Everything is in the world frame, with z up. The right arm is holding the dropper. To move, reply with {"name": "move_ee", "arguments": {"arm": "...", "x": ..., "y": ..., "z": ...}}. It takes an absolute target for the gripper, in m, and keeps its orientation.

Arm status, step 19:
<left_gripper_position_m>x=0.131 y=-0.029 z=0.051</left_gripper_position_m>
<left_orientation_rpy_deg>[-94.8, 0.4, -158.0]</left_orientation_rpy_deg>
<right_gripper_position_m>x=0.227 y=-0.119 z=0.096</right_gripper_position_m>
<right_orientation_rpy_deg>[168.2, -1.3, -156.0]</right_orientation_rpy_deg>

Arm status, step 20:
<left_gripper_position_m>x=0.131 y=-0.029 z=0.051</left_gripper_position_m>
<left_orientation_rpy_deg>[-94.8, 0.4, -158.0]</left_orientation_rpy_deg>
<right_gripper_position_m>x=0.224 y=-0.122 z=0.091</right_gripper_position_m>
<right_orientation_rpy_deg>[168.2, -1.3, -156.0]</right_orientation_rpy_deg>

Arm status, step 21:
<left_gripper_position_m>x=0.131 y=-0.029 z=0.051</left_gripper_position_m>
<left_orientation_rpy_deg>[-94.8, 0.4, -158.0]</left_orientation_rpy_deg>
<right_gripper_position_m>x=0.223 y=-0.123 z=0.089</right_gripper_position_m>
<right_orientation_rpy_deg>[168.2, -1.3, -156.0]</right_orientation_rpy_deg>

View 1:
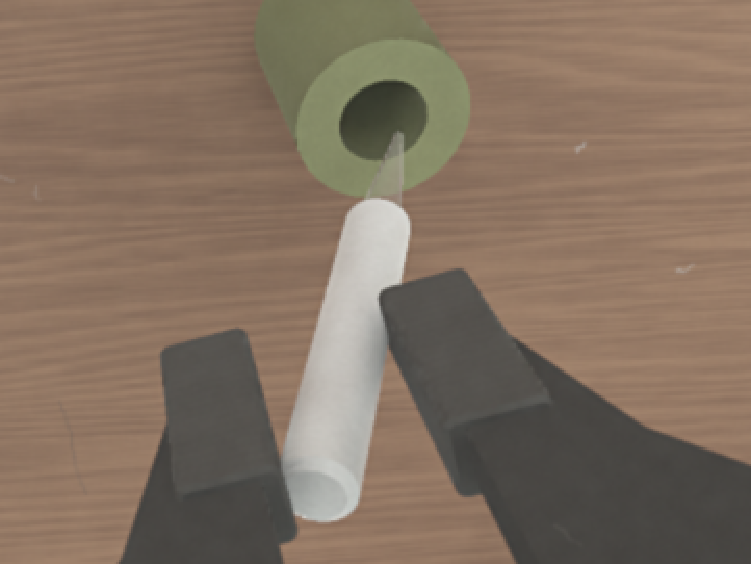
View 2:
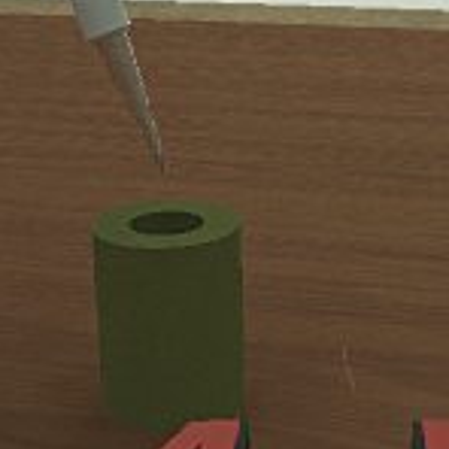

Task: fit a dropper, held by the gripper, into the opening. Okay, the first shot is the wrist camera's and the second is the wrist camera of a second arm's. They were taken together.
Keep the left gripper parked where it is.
{"name": "move_ee", "arguments": {"arm": "left", "x": 0.131, "y": -0.029, "z": 0.051}}
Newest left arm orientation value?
[-94.8, 0.4, -158.0]
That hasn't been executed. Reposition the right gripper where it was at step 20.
{"name": "move_ee", "arguments": {"arm": "right", "x": 0.224, "y": -0.122, "z": 0.091}}
